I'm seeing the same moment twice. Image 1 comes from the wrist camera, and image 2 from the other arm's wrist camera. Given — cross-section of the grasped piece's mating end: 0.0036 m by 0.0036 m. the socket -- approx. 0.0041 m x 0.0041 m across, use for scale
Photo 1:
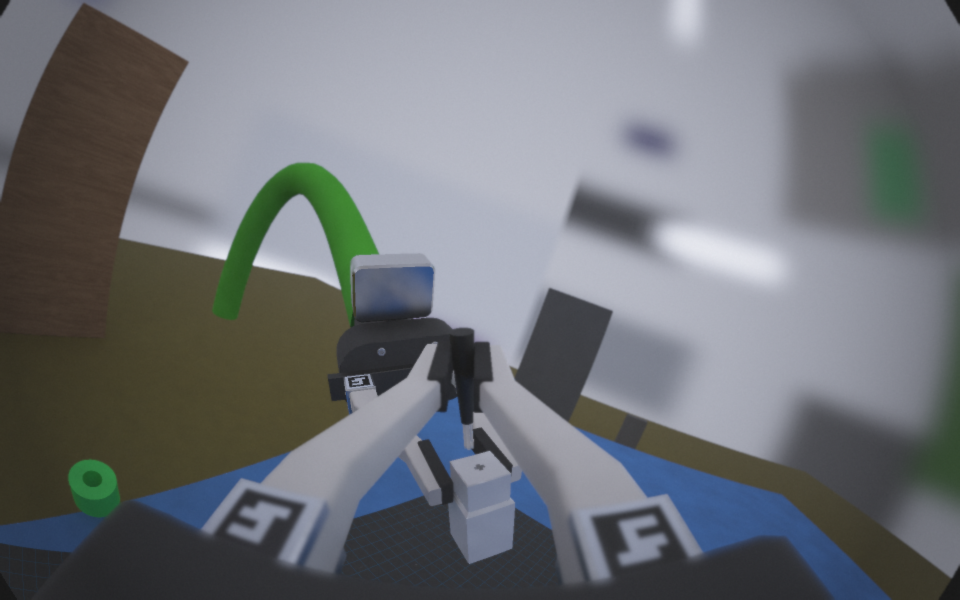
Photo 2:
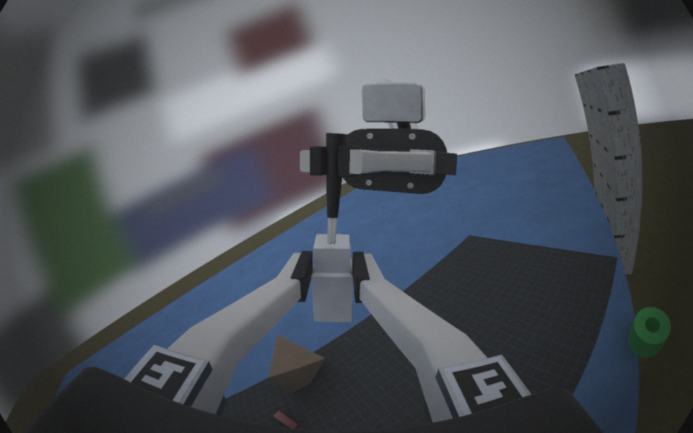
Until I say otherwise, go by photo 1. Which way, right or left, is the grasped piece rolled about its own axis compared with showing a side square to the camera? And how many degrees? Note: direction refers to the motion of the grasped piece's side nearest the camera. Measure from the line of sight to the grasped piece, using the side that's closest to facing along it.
Unclear from this view: probably between 16.0 degrees left and 26.0 degrees right. A closer look or another angle would help.

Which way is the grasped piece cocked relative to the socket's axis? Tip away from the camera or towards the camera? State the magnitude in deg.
away, 2.3 degrees

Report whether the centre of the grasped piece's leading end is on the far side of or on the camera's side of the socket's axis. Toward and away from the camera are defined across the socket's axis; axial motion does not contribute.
far side

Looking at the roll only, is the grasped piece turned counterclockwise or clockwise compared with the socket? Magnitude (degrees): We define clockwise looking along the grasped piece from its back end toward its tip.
Unclear from this view: somewhere between 43.0 degrees clockwise and 1.0 degrees clockwise. I'd look again from closer, or from another side.

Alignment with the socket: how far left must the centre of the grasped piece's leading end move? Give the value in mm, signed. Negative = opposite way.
-3.8

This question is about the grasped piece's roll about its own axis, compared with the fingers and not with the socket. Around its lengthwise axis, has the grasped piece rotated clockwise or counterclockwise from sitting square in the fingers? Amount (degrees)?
Can't tell exactly from this view: probably between 29.0 degrees clockwise and 13.0 degrees counterclockwise. A closer look or another angle would help.

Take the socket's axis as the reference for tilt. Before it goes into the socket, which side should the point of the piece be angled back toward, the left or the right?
It should be angled back toward the left.

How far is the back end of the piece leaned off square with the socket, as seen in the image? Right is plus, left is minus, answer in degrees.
-1.7°
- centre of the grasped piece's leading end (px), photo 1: (469, 447)
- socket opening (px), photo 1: (479, 467)
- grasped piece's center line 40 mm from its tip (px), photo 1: (463, 354)
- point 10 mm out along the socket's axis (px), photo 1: (479, 445)
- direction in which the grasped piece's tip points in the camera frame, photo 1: [0.04, 0.98, 0.19]
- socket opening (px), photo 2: (332, 240)
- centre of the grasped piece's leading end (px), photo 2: (331, 243)
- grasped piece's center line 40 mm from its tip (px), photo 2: (335, 153)
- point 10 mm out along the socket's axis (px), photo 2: (332, 221)
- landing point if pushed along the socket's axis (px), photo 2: (331, 249)
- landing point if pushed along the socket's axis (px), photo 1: (469, 453)

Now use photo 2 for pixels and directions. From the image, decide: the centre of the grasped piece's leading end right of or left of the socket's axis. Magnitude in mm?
left, 0.6 mm
